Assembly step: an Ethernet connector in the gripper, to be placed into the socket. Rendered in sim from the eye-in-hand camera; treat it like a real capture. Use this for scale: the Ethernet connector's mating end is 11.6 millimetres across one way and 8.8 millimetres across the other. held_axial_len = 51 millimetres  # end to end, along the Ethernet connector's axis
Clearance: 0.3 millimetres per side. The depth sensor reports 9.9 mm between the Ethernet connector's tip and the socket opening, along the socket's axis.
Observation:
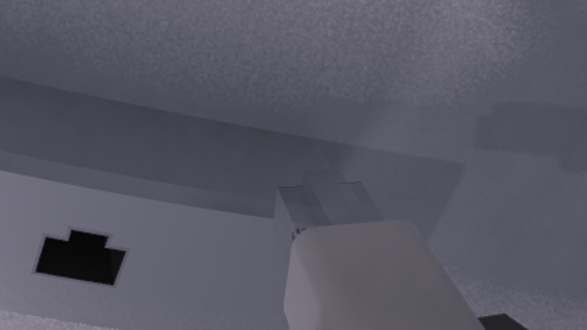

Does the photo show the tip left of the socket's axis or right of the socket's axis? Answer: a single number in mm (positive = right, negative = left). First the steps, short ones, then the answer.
Tip at (316, 205), socket at (80, 261)
Gap along the axis ≈ 9.9 mm
Pushed straight in, it lands at (298, 165)
Its miss has a component of 235.3 px right
Scale that way ≈ 6.91 px/mm
Offset = 235.3 / 6.91 = 34.1 mm
Final answer: 34.1

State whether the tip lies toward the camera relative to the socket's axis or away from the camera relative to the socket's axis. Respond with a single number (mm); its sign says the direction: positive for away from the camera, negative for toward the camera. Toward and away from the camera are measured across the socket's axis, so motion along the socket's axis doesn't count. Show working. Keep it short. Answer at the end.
Tip at (316, 205), socket at (80, 261)
Gap along the axis ≈ 9.9 mm
Pushed straight in, it lands at (298, 165)
Its miss has a component of 45.0 px toward the camera
Scale that way ≈ 5.31 px/mm
Offset = 45.0 / 5.31 = 8.5 mm
Final answer: -8.5

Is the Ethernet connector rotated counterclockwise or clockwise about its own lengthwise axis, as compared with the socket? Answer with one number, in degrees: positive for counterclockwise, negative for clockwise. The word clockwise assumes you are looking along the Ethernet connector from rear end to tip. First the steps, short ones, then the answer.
Across its tip, its midline runs from (274, 207) to (357, 201)
Matched to the socket, that would run from (276, 198) to (354, 211)
So it's rolled about 15° counterclockwise
Final answer: 15

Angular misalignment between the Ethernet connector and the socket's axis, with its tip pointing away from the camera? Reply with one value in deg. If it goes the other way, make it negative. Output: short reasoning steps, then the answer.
If it were straight, the Ethernet connector would be seen about 41° from end-on
It's seen about 35° from end-on
Its rear end leans 41 - 35 = 6° toward the camera, so its tip points away from the camera
Final answer: 6
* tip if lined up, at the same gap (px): (81, 306)
